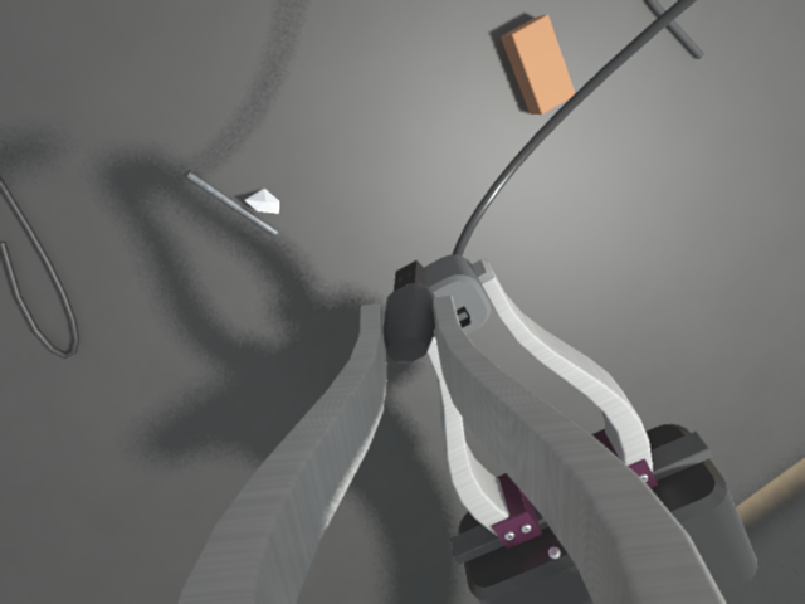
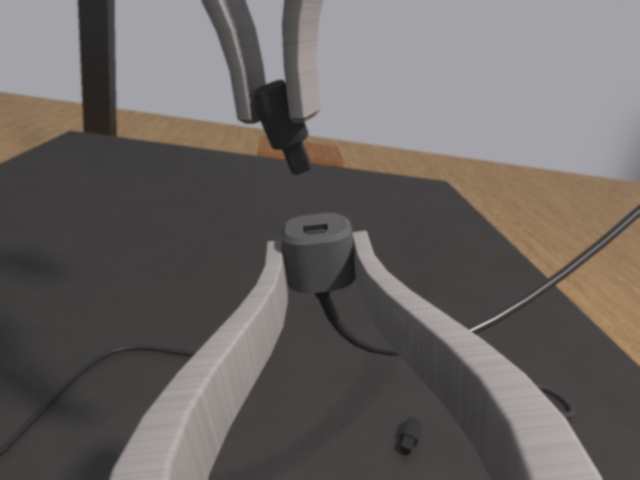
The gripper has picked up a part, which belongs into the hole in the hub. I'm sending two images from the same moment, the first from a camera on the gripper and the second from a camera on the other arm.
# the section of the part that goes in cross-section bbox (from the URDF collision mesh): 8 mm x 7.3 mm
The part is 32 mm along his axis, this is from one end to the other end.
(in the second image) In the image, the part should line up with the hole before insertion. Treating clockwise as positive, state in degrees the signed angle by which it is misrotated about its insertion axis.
-7°

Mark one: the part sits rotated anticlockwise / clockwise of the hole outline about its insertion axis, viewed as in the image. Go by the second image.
anticlockwise

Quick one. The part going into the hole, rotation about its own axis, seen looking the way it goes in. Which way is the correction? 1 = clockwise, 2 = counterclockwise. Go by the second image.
1

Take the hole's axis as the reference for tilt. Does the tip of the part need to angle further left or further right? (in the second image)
Further left

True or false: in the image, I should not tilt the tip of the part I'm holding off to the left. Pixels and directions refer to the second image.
False

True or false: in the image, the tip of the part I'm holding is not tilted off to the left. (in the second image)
True

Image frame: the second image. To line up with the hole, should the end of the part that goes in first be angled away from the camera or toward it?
toward

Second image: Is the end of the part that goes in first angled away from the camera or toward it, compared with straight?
away

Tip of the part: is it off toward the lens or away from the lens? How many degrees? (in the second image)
Away from the lens, 11°

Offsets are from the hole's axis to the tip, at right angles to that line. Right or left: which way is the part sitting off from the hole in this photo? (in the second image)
left

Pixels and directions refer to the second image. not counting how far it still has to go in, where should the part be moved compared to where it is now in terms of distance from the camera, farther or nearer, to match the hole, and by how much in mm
nearer, 28.7 mm
